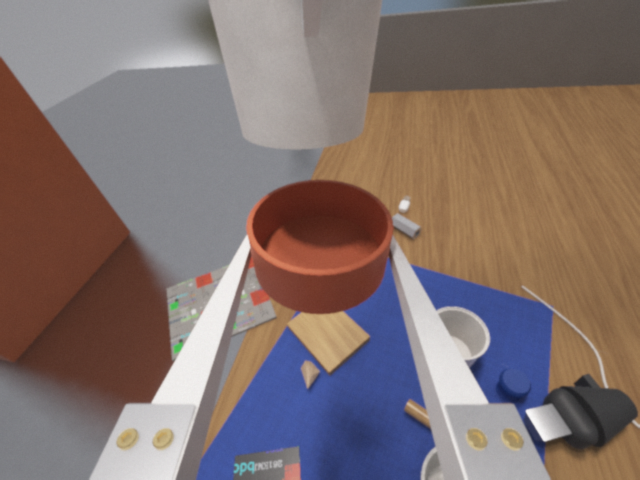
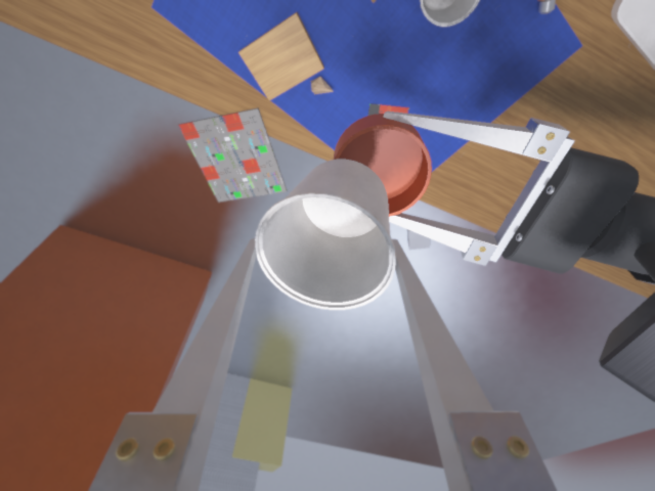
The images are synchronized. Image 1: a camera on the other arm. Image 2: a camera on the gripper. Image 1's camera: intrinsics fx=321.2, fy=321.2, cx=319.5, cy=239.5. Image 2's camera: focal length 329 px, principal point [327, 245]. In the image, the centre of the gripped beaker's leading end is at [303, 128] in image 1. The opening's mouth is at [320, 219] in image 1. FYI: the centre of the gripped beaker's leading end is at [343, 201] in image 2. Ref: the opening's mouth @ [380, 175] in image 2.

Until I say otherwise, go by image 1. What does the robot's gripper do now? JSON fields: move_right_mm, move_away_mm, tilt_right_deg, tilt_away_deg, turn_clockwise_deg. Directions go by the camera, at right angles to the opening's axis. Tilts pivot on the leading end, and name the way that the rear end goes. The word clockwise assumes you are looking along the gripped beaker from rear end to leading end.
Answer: {"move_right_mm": 6.1, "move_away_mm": -21.4, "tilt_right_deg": 1, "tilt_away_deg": -8, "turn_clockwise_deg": 0}
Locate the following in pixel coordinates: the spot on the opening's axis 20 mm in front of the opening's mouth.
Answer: [320, 177]
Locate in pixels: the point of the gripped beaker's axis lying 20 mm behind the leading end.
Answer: [300, 73]
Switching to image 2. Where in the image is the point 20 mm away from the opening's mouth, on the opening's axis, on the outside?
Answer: [383, 190]
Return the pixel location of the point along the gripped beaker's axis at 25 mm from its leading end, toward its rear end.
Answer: [334, 225]
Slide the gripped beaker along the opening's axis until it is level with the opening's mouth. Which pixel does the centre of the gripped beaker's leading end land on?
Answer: [344, 178]
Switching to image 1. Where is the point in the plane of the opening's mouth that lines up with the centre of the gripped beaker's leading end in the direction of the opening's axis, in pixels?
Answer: [305, 189]
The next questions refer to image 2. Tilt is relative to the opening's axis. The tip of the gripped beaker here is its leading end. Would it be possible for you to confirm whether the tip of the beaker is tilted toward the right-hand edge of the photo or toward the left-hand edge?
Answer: It is tilted toward the right-hand edge.
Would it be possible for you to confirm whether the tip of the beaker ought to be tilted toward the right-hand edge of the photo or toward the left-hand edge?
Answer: It ought to be tilted toward the left-hand edge.
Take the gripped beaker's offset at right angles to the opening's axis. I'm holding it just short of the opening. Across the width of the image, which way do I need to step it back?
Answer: To the right.
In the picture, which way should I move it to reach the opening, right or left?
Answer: right
